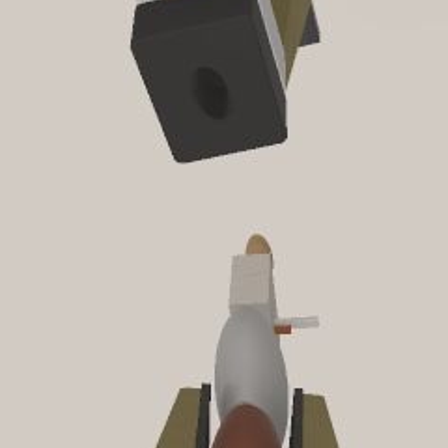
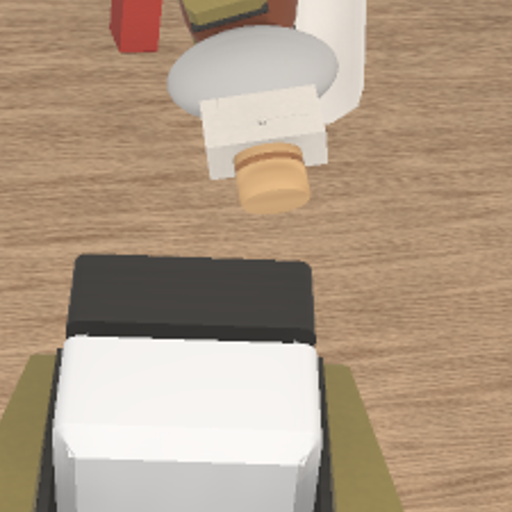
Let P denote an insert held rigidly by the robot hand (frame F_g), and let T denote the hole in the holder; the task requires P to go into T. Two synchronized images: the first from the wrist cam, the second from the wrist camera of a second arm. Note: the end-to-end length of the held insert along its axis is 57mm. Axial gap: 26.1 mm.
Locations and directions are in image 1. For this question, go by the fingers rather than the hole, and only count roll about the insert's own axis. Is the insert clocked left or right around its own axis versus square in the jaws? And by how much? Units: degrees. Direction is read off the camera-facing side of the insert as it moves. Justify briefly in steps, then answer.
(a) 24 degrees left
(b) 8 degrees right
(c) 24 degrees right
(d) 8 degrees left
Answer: Across its tip, its midline runs from (246,258) to (272,256)
Square in the fingers, that would run from (246,256) to (272,258)
So it's rolled about 8° left
Final answer: d

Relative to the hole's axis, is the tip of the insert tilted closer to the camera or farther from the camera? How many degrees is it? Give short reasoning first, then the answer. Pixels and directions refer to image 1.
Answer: Tip at (259,257)
30 mm back along its center line: (250,415)
If it were straight, that would be at (259,431)
The difference has a component of 14.5 px closer to the camera
At about 5.45 px/mm, that's 14.5 / 5.45 = 2.7 mm
Its tail end leans asin(2.7 / 30) = 5° that way, so its tip points farther from the camera
Final answer: 5 degrees farther

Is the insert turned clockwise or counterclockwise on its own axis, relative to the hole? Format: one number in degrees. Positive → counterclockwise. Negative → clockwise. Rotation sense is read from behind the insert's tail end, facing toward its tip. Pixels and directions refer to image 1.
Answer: -9

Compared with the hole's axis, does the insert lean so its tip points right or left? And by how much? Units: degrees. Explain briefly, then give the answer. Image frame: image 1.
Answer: Tip at (259,257)
30 mm back along its center line: (250,415)
If it were straight, that would be at (259,431)
The difference has a component of 9.7 px left
At about 8.6 px/mm, that's 9.7 / 8.6 = 1.1 mm
Its tail end leans asin(1.1 / 30) = 2° that way, so its tip points right
Final answer: 2 degrees right

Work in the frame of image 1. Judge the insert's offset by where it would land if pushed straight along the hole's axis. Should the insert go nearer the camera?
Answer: Yes

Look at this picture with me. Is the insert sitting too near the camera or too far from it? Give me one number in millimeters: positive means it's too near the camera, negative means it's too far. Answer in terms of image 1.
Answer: -7.4 mm

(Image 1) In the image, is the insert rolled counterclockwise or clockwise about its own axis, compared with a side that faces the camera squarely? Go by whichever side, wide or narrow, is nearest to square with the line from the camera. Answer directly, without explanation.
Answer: counterclockwise
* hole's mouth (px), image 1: (211,95)
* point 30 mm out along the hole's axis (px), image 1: (205,233)
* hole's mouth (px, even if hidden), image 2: (191,324)
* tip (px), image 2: (275,201)
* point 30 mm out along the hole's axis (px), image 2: (197,144)
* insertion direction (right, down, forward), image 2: [-0.01, 0.69, -0.73]
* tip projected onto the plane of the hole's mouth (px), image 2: (281,362)
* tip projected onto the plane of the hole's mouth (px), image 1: (259,138)

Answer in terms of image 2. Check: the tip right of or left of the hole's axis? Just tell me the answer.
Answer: right
